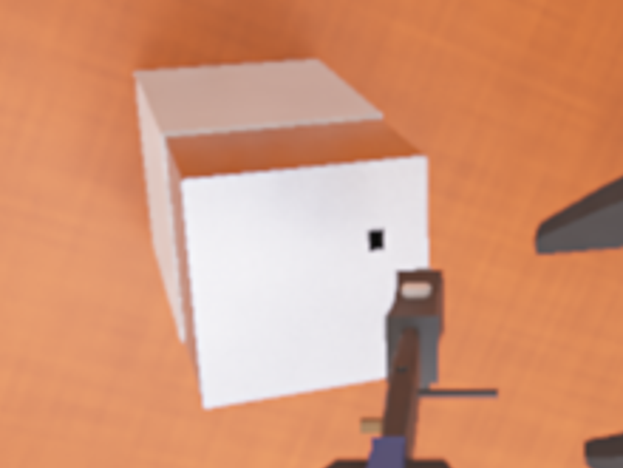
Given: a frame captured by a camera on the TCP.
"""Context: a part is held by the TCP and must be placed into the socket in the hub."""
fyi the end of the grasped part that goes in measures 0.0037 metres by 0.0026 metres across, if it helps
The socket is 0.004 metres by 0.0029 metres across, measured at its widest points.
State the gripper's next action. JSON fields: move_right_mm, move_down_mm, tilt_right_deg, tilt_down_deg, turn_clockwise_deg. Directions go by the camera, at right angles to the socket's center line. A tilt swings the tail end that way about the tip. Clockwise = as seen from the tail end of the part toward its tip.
{"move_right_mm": -2.3, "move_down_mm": 0.3, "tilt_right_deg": 21, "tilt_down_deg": 3, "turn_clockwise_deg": 0}
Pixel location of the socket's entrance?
[376, 240]
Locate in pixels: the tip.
[423, 276]
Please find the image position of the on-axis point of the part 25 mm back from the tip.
[413, 339]
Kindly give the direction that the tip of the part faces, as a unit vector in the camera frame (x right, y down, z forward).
[0.00, -0.33, 0.95]
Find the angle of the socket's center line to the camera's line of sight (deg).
25°
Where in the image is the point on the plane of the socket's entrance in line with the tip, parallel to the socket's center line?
[389, 236]
